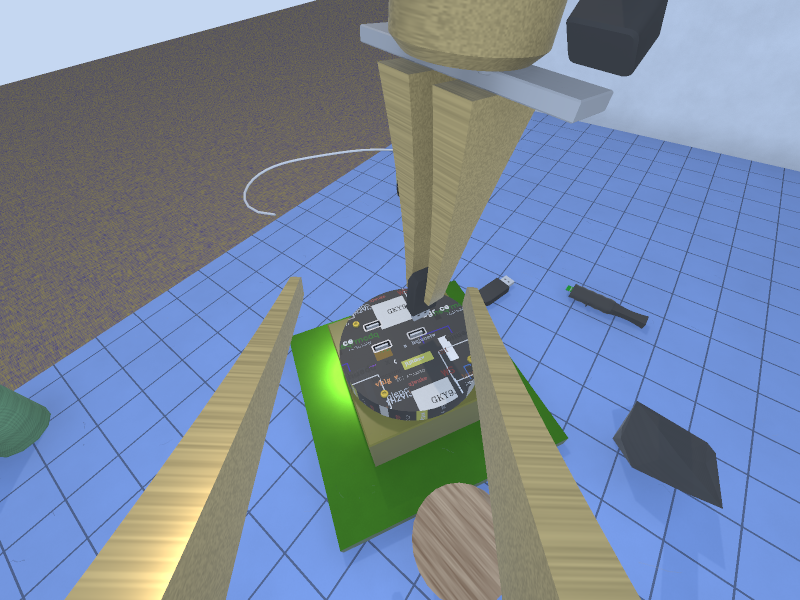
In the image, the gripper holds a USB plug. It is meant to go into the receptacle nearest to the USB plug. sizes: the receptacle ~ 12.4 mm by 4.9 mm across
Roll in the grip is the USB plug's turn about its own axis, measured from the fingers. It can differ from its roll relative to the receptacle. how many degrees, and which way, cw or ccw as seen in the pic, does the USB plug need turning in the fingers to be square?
12° ccw
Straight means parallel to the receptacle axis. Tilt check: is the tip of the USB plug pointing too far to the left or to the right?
left
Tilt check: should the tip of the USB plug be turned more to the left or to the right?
right
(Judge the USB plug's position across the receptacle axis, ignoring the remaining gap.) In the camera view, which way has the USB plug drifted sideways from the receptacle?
To the right
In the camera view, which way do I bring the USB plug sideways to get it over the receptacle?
To the left
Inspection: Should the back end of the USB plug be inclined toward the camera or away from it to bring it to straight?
The back end should be inclined 7° away from the camera.
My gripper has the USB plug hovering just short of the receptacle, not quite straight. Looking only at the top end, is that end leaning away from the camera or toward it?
Toward the camera.
